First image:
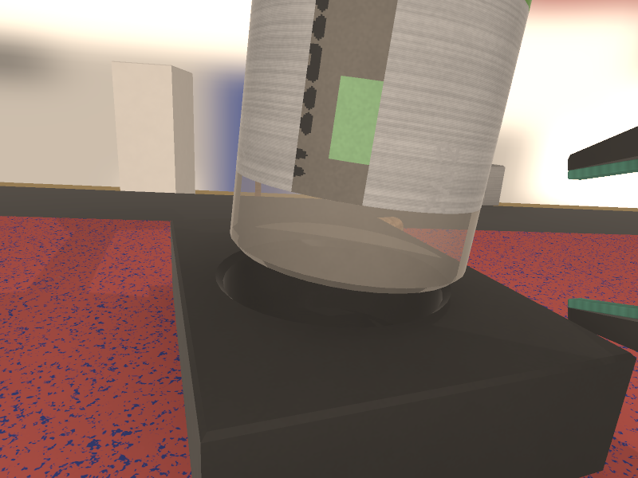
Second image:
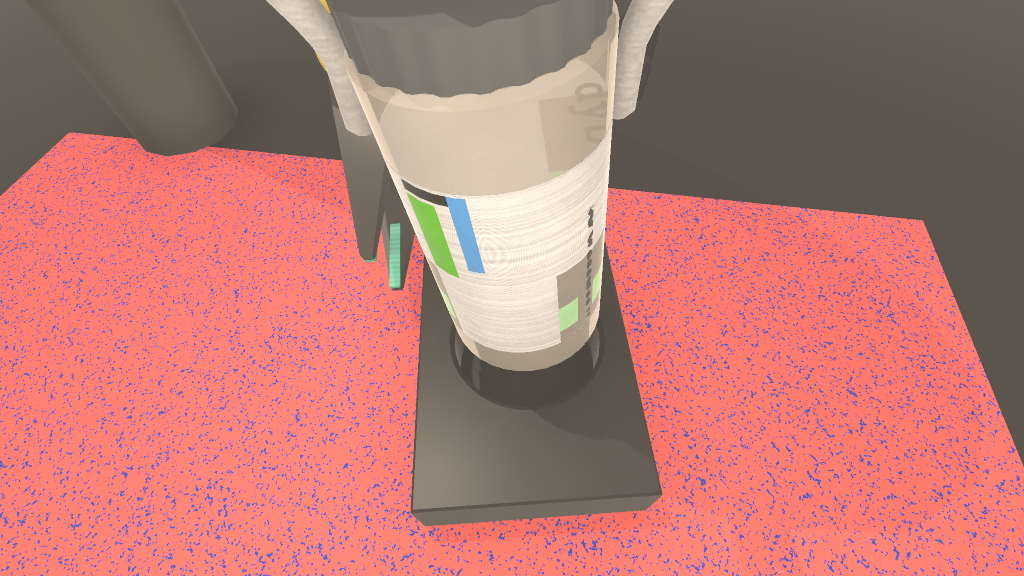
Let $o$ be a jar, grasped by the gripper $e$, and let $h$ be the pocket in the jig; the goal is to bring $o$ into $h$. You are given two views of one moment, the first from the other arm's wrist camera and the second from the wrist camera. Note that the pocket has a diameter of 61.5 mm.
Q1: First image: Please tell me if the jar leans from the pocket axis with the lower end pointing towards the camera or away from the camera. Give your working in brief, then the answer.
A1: Lower end at (345, 250)
50 mm back along its center line: (379, 47)
If it were straight, that would be at (362, 44)
The difference has a component of 1.0 px away from the camera
At about 0.63 px/mm, that's 1.0 / 0.63 = 1.6 mm
Its upper end leans asin(1.6 / 50) = 2° that way, so its lower end points towards the camera
Final answer: Towards

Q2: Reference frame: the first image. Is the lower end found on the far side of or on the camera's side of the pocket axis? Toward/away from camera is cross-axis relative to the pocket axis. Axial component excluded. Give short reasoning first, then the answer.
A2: The first image: lower end at (345, 250), pocket at (332, 272)
The second image: lower end at (526, 306), pocket at (526, 335)
Let g be the gap along the axis, d the offset away from the first image's camera, and s the offset to the right in the first image
s ≈ 3.0 mm
In the first image it looks 6.0 mm out along the axis: 0.93 g + 0.36 d = 6.0
In the second image it looks 11.9 mm out along the axis: 0.48 g - 0.83 d + 0.29 s = 11.9
Solving: g = 9.5 mm, d = -7.8 mm
Final answer: Camera's side
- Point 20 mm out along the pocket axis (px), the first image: (337, 204)
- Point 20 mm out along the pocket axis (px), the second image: (526, 310)
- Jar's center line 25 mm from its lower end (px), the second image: (520, 271)
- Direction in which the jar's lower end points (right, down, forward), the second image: [0.12, 0.56, 0.82]
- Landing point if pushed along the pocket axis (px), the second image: (526, 318)
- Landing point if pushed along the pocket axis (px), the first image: (343, 283)

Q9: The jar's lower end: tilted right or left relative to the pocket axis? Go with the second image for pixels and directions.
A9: Right
